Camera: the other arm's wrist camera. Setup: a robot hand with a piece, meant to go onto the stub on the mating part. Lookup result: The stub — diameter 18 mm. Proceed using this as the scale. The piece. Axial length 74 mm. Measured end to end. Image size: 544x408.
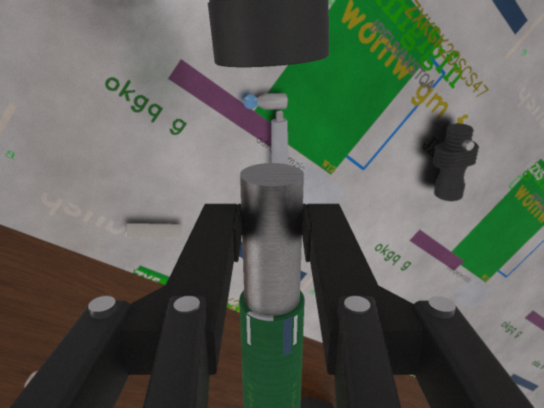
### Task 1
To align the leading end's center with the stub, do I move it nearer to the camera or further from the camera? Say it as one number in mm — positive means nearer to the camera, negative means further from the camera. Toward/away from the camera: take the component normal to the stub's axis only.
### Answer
-0.5
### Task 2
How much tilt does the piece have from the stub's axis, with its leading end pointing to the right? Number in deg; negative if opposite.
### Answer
3.7
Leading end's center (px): (271, 59)
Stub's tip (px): (272, 173)
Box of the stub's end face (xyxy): [240, 163, 303, 186]
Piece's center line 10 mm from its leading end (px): (268, 15)
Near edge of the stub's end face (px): (272, 186)
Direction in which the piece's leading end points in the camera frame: [0.07, 0.90, 0.42]
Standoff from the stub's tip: 30.8 mm
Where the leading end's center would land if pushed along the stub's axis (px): (271, 174)
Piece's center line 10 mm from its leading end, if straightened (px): (271, 15)
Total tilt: 3.7°
